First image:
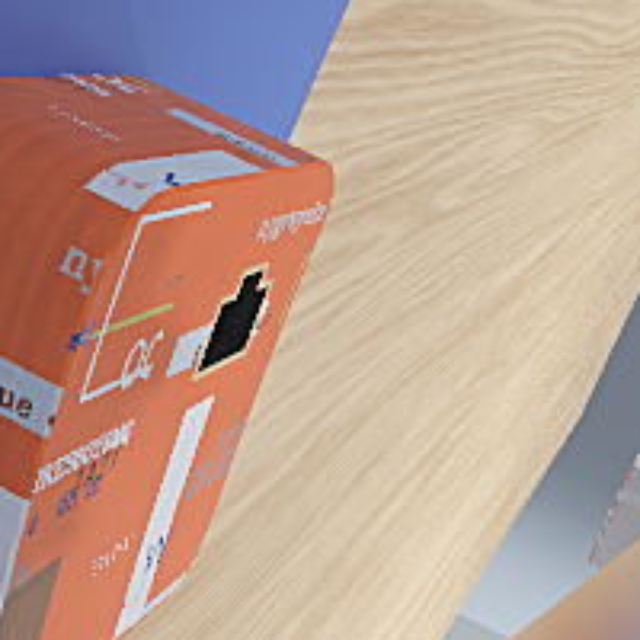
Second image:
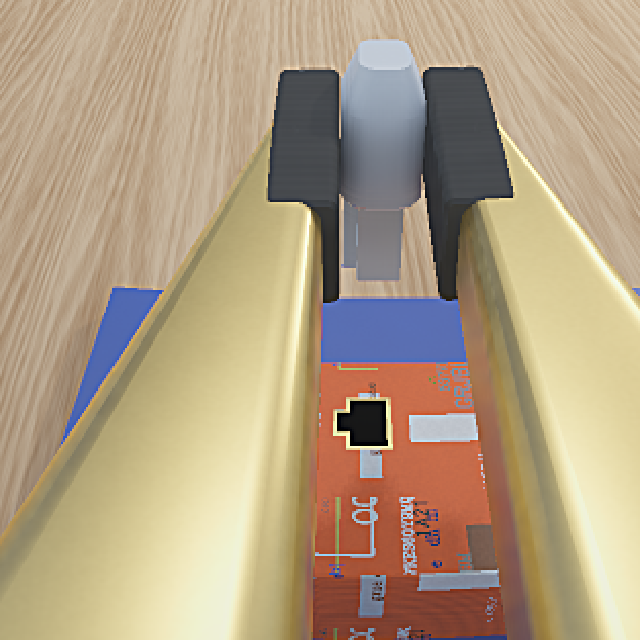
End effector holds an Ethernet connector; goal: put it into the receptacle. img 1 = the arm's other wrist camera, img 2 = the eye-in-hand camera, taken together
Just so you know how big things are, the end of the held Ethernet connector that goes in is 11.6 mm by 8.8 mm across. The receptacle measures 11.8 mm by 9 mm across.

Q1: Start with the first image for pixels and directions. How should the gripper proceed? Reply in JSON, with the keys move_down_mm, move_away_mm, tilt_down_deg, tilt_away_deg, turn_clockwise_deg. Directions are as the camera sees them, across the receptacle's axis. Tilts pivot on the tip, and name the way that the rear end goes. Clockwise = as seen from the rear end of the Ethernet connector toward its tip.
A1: {"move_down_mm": -0.1, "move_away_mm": 0.1, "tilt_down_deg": 0, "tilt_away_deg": 0, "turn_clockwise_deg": 0}
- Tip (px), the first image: (610, 511)
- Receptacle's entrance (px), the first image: (233, 327)
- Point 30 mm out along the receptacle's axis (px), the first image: (518, 465)
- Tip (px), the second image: (376, 259)
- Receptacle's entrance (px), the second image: (368, 422)
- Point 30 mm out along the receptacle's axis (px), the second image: (374, 303)
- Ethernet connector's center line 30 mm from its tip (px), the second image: (383, 93)
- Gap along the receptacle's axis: 39.4 mm
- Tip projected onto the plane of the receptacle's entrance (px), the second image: (368, 423)
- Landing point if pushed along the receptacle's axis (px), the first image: (232, 328)
